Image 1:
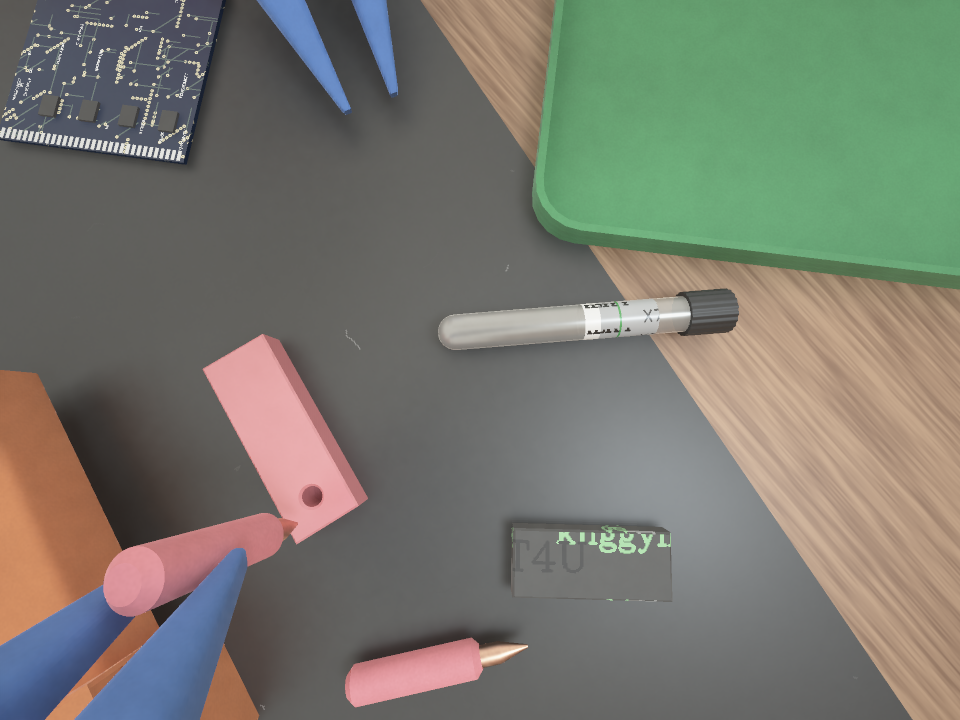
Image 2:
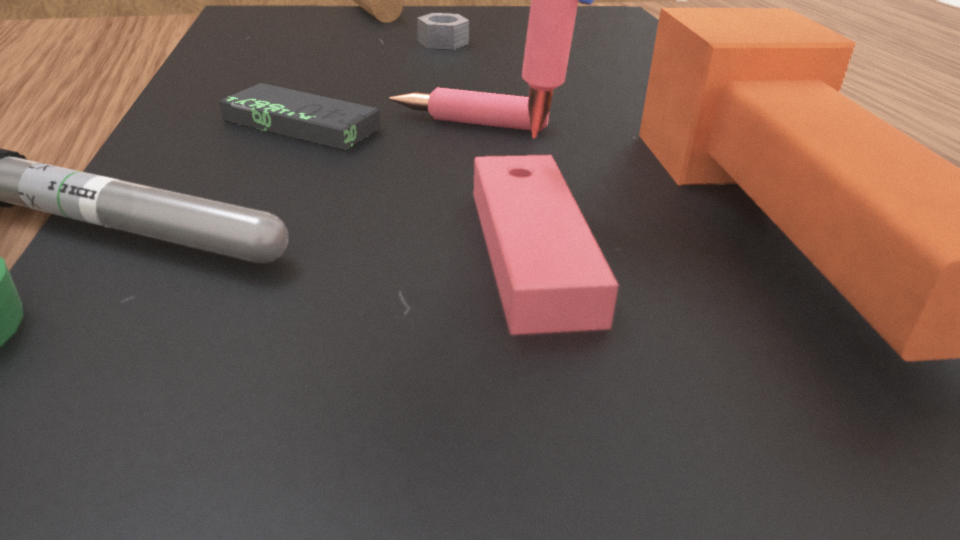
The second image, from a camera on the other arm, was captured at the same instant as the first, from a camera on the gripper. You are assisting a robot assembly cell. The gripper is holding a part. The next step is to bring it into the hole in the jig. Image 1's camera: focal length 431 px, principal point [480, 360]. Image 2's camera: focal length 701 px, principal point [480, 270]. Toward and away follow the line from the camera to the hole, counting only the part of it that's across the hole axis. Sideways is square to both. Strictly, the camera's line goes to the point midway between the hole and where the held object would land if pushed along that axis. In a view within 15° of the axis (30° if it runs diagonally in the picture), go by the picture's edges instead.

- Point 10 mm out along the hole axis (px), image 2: [523, 133]

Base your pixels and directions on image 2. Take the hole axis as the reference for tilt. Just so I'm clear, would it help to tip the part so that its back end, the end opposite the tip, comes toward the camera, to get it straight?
No

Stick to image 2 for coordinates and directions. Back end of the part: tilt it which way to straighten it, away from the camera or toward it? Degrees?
Away from the camera, 6°
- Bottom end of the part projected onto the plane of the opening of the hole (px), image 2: [532, 162]
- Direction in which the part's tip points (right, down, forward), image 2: [-0.08, 0.77, 0.63]
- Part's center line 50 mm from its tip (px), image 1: [138, 579]
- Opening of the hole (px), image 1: [311, 496]
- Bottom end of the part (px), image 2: [534, 137]
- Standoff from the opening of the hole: 7.0 mm

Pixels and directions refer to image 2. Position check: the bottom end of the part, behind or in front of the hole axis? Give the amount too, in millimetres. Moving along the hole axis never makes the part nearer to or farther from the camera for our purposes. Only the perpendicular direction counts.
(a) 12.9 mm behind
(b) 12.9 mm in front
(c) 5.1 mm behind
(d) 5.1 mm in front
c

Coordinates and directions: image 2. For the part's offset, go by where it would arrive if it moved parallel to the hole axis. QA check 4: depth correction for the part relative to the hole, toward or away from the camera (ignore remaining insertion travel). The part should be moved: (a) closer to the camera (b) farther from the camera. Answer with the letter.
a
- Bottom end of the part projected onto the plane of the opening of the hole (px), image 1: [306, 517]

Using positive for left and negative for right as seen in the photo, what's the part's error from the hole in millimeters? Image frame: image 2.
-2.8 mm
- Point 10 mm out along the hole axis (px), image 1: [296, 504]
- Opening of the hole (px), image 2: [520, 170]

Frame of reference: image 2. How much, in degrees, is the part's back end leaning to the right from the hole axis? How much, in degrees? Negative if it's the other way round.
3

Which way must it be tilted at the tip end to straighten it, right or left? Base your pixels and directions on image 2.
right
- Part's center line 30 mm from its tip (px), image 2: [552, 17]
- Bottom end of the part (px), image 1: [296, 523]

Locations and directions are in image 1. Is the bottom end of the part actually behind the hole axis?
Yes

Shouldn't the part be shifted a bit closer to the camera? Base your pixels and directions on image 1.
Yes
